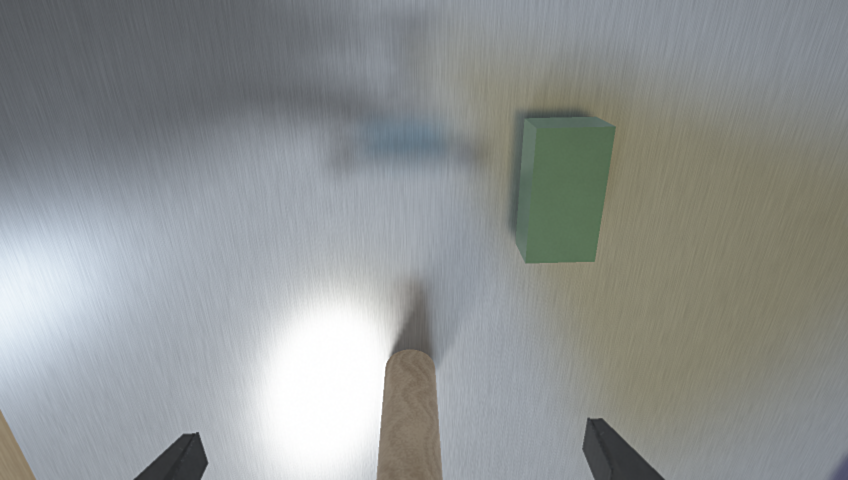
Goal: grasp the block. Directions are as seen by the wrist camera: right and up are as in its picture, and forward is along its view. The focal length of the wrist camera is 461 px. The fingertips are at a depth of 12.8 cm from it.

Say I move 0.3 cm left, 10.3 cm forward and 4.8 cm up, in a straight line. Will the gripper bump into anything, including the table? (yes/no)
no

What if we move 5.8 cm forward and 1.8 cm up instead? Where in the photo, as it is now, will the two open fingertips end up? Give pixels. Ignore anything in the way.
[273, 337] and [534, 328]

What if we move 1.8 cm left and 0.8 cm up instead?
[138, 417] and [519, 403]

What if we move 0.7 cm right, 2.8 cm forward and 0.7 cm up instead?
[264, 389] and [576, 378]

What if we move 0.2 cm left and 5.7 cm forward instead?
[266, 383] and [530, 374]
